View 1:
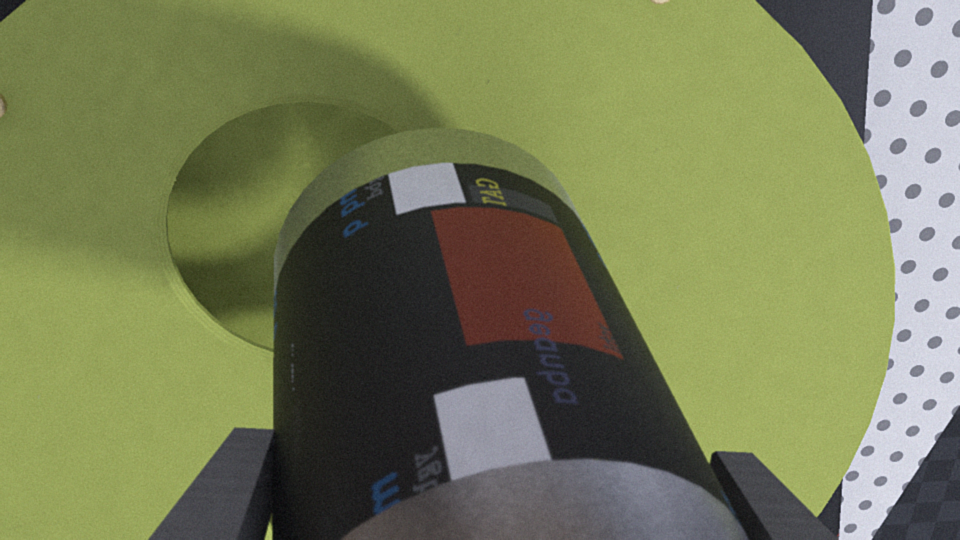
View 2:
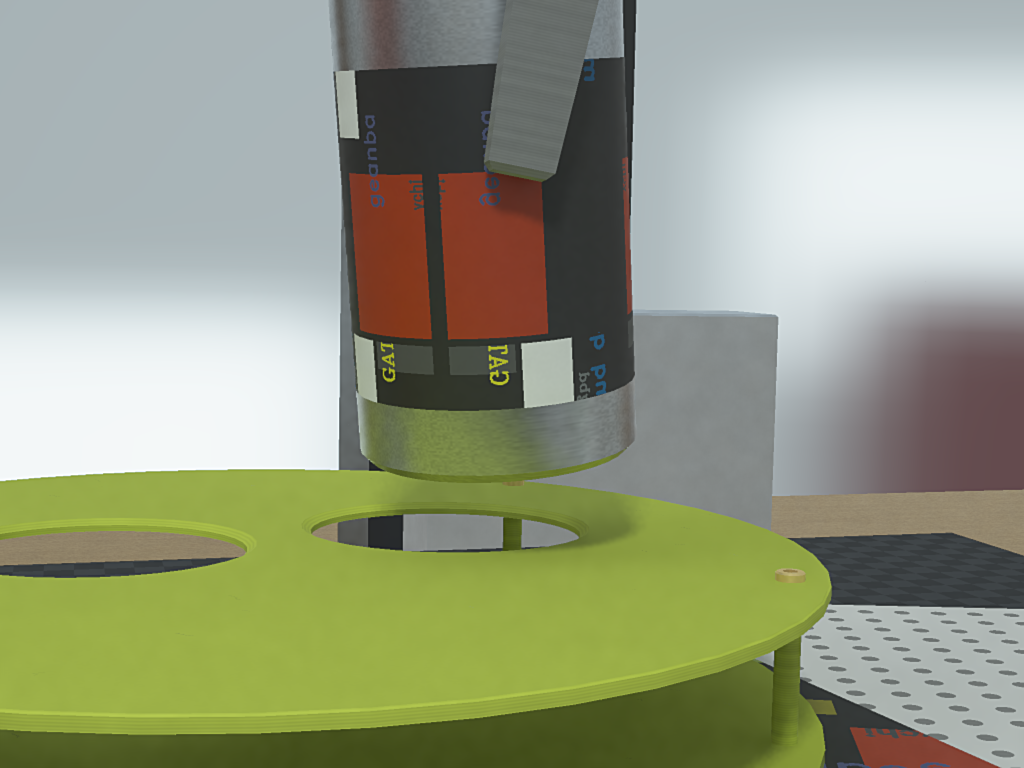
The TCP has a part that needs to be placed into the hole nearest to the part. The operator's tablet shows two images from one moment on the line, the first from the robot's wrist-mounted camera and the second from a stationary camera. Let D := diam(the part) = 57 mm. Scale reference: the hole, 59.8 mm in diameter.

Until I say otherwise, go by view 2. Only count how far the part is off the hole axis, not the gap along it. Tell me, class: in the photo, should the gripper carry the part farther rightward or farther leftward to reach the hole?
It should carry it farther leftward.
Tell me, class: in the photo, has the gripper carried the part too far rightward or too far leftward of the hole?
It has carried it too far rightward.
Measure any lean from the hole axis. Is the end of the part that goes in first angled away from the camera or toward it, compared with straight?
away
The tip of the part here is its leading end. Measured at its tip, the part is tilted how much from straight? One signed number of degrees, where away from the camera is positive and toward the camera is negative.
+7°
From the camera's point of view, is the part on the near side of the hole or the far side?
The near side.
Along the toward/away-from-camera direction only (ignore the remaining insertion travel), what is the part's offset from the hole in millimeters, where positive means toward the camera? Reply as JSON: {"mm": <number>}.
{"mm": 22}
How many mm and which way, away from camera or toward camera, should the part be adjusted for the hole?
22 mm away from the camera.
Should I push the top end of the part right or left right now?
Right
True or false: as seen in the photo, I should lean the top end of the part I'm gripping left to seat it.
False
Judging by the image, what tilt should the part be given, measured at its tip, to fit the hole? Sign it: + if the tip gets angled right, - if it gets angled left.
-4°
